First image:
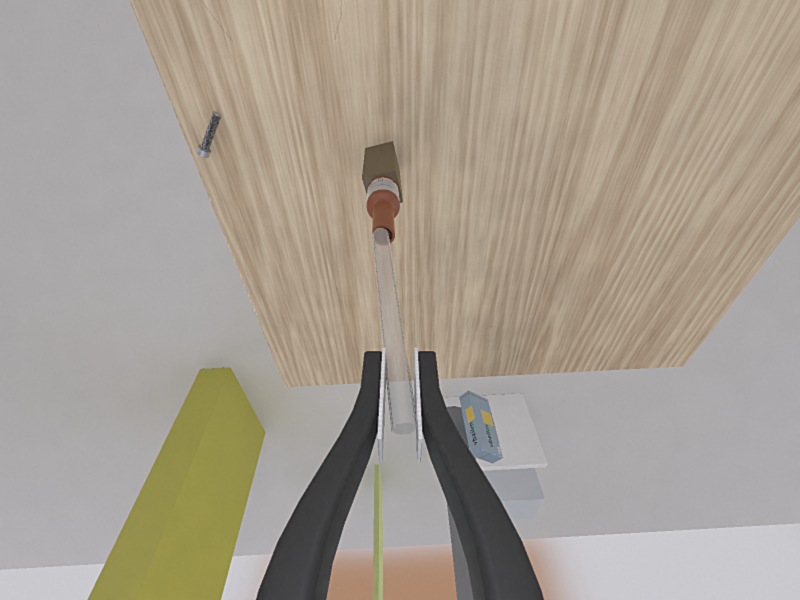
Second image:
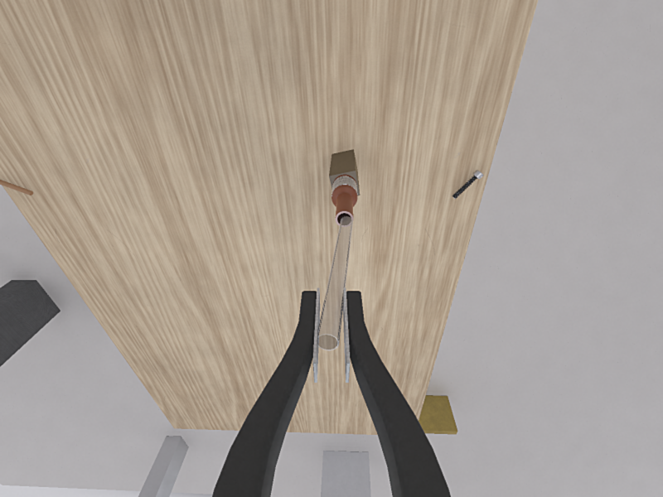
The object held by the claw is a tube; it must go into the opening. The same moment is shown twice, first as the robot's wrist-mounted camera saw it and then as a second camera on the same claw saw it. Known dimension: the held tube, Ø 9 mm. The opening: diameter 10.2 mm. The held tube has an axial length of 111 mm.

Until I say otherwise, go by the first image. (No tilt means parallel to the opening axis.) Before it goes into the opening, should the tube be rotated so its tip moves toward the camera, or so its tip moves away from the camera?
It should be rotated so its tip moves away from the camera.

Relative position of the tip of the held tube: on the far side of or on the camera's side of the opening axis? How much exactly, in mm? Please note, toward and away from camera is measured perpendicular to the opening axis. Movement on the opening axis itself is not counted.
1.4 mm to the camera's side
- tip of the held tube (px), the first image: (380, 234)
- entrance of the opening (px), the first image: (383, 235)
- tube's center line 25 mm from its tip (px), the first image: (383, 263)
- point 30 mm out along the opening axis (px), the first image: (383, 266)
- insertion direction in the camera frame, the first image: [-0.04, -0.65, 0.76]
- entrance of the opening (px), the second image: (344, 219)
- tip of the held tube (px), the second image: (346, 222)
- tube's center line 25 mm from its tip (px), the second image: (344, 238)
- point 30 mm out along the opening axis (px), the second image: (344, 242)
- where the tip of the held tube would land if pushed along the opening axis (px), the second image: (346, 221)
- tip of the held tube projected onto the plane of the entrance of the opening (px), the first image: (380, 233)

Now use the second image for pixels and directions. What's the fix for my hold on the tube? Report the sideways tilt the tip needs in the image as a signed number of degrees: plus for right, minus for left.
-3.9°

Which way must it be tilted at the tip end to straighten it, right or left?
left

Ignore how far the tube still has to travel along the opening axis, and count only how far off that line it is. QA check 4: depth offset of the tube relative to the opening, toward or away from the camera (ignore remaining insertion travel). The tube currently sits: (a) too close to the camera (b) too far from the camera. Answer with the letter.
b

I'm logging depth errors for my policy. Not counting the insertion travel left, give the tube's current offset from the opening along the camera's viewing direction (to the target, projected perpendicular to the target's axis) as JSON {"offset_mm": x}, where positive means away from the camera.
{"offset_mm": 1.5}
